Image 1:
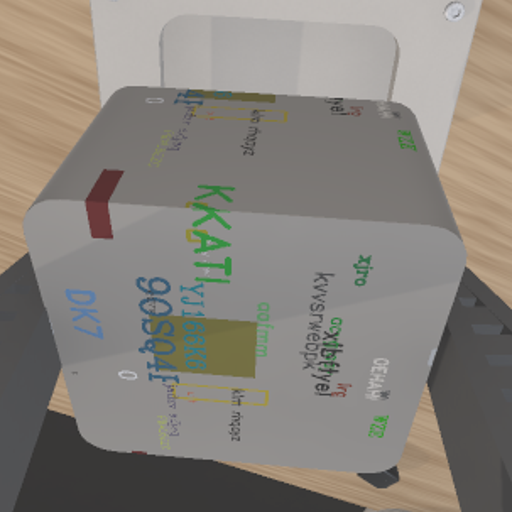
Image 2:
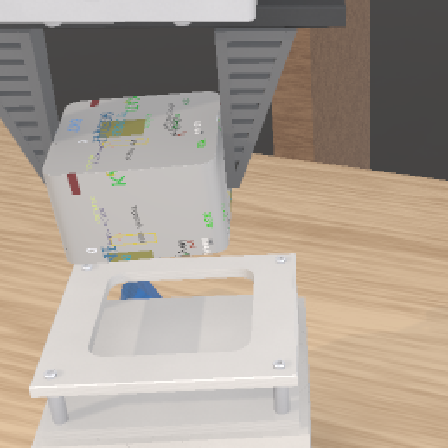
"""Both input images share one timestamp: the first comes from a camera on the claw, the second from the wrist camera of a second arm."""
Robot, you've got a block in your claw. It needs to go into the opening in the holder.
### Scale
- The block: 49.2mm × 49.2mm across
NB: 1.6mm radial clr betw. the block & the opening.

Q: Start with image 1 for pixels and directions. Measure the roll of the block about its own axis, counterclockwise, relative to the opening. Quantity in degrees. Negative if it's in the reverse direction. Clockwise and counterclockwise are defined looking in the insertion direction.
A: 1
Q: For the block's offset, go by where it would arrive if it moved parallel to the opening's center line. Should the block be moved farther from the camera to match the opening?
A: No
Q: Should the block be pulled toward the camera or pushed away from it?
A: pulled
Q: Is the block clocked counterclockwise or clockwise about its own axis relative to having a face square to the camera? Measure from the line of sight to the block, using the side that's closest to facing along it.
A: Counterclockwise
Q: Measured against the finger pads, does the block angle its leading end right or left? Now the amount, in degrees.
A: Right, 4 degrees
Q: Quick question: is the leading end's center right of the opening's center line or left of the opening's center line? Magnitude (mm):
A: Left, 2.7 mm
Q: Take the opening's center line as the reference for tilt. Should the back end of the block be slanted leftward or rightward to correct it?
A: It should be slanted rightward.
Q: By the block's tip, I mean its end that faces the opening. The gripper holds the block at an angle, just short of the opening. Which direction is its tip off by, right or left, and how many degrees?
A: Right, 2 degrees
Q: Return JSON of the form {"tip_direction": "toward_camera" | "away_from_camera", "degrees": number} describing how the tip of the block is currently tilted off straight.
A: {"tip_direction": "toward_camera", "degrees": 4}
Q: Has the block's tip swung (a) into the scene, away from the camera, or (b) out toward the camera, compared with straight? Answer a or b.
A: b
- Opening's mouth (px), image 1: (273, 133)
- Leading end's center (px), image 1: (256, 221)
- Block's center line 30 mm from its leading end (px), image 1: (239, 360)
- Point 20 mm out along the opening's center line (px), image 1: (272, 173)
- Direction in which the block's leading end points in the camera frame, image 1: [0.07, -0.56, 0.82]
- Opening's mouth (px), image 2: (175, 309)
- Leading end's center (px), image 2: (154, 216)
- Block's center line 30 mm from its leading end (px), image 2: (136, 131)
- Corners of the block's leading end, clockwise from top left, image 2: (87, 184), (232, 172), (228, 252), (64, 265)
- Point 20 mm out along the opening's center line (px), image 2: (168, 258)
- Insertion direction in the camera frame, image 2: [0.01, 0.83, 0.55]
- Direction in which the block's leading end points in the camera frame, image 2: [0.04, 0.79, 0.61]
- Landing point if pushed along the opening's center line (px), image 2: (167, 310)
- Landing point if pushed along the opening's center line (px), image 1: (261, 135)
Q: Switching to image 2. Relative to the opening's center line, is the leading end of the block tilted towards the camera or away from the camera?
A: Away
